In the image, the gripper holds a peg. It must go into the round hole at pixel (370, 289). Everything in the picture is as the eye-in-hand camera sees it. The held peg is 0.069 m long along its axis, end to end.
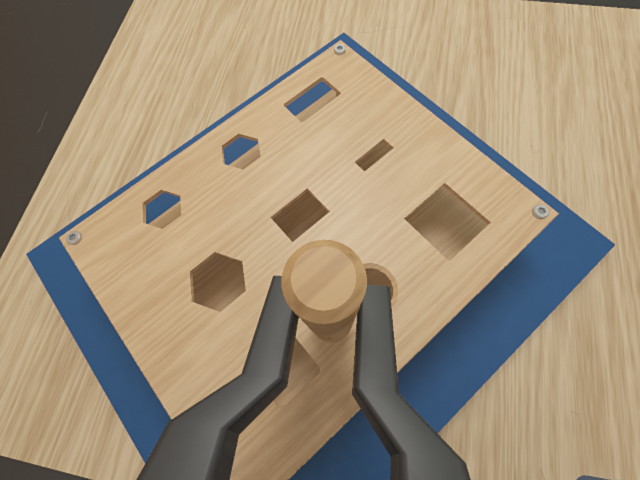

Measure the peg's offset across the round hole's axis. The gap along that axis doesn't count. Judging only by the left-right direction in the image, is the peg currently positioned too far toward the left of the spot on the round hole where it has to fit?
Yes
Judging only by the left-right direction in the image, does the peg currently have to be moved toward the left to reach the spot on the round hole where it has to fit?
No
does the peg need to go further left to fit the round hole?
no
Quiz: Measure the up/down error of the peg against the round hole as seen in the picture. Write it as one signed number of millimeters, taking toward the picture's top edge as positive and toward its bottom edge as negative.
-12.2 mm
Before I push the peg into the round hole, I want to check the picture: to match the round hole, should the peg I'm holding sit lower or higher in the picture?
higher
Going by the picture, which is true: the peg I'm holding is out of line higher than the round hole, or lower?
lower
